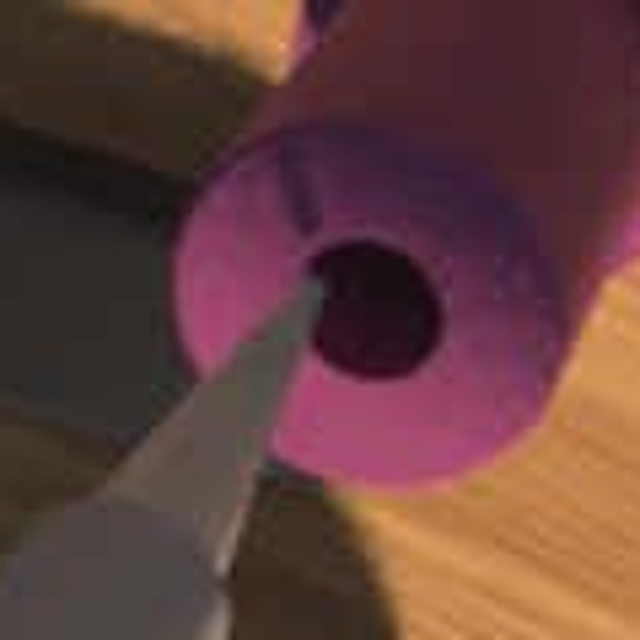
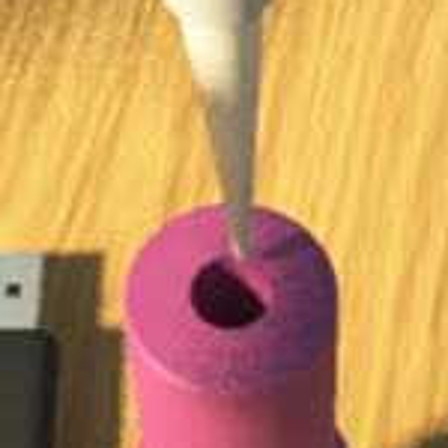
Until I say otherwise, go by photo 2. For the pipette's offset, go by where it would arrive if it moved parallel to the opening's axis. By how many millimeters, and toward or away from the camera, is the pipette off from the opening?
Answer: 2.3 mm away from the camera.

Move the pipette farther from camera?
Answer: No

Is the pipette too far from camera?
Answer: Yes

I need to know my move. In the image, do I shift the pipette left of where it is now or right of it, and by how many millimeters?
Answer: Left of it, 1.1 mm

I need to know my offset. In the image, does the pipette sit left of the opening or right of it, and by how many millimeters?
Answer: Right of it, 1.1 mm
